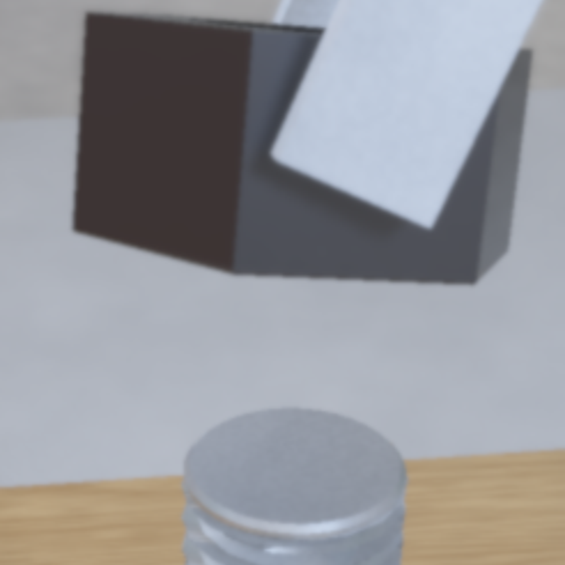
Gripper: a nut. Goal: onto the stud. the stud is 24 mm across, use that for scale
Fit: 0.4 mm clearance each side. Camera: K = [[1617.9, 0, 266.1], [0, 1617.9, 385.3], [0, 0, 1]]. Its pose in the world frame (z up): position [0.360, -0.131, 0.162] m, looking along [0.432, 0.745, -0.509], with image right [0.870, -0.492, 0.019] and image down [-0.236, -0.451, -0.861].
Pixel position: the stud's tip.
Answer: [295, 462]

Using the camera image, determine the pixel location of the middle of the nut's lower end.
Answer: [297, 243]

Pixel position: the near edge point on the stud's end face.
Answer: [293, 524]

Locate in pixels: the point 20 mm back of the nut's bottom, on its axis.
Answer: [317, 35]

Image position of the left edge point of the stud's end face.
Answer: [189, 459]

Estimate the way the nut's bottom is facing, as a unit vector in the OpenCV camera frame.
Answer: [-0.09, 0.97, 0.24]

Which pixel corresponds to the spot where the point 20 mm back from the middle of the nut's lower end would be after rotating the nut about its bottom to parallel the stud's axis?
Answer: [304, 45]

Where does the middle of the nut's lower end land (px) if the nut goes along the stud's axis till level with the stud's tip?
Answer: [291, 443]

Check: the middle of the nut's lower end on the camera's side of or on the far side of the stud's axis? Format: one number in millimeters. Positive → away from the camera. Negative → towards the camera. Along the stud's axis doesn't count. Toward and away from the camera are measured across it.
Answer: 3.7

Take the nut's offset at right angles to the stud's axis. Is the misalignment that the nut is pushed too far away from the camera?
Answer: Yes

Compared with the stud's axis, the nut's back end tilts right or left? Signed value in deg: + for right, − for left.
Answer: 3

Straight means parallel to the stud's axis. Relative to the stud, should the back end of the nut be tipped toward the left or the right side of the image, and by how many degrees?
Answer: Toward the left side, 3 degrees

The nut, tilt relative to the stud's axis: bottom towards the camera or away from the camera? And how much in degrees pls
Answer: Towards, 17°

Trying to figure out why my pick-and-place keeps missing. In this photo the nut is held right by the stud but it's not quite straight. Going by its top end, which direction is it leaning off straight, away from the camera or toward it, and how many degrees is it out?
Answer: Away from the camera, 17°

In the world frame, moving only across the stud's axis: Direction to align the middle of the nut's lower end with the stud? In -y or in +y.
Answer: -y

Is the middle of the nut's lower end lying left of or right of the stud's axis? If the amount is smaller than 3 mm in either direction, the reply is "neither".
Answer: neither

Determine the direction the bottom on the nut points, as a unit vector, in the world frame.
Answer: [-0.20, -0.22, -0.95]

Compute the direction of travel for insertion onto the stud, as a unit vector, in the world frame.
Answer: [0.00, 0.00, -1.00]
